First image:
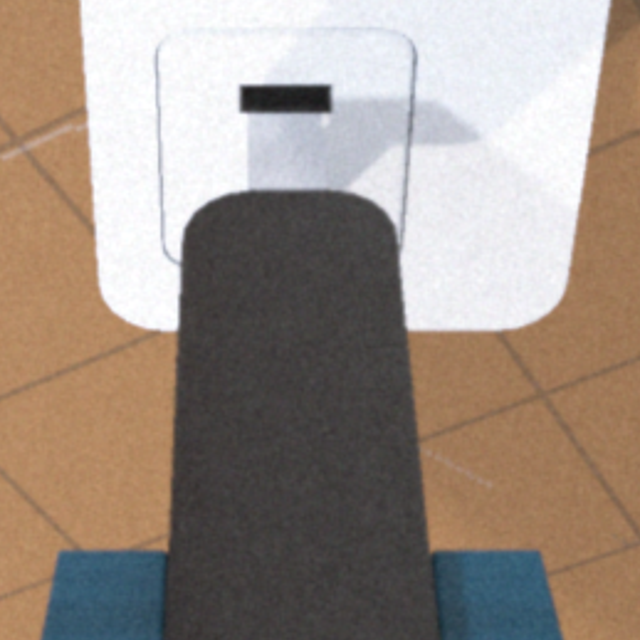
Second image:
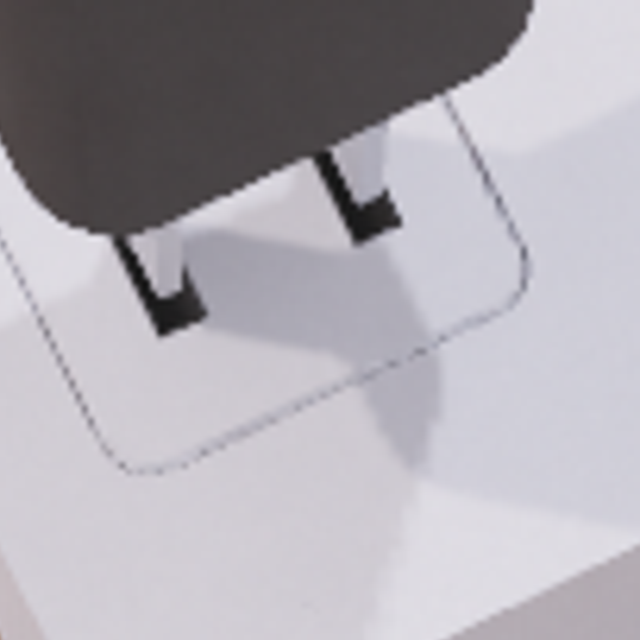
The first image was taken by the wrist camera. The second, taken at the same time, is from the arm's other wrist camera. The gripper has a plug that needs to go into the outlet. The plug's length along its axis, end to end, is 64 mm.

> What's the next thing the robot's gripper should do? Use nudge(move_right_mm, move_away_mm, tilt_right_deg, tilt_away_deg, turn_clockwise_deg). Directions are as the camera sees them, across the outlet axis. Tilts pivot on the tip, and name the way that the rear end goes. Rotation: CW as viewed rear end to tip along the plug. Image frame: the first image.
nudge(0.1, -0.3, 0, 0, 0)
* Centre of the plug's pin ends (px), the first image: (283, 174)
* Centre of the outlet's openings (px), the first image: (284, 155)
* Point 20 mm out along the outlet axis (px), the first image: (288, 319)
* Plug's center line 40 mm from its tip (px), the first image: (294, 555)
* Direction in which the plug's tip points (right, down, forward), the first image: [0.00, -0.60, 0.80]
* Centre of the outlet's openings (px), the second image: (251, 219)
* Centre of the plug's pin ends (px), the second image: (245, 200)
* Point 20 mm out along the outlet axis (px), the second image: (254, 4)
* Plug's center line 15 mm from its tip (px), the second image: (246, 41)
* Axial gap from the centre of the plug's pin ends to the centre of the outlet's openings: 2 mm
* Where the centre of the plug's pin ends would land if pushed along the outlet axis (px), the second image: (245, 220)
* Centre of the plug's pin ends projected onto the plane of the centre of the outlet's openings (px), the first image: (282, 158)
